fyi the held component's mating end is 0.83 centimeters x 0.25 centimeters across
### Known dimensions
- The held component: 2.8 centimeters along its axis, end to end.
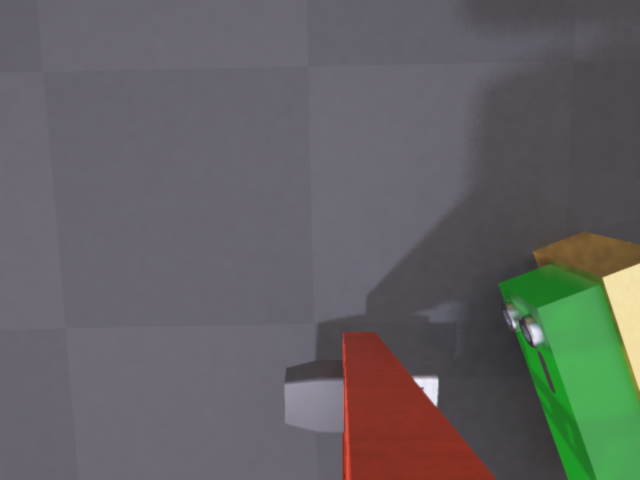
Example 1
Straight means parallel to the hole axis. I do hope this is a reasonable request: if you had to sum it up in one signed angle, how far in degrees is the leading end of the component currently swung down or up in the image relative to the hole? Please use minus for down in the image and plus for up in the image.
-19°
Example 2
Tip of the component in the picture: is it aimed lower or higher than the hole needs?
lower
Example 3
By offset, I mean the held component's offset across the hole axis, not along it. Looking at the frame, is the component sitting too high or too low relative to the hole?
Too high
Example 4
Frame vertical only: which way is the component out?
Toward the top
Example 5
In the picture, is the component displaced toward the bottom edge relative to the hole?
No
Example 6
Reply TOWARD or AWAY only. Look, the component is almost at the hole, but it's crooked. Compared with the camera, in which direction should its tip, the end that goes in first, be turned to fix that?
TOWARD
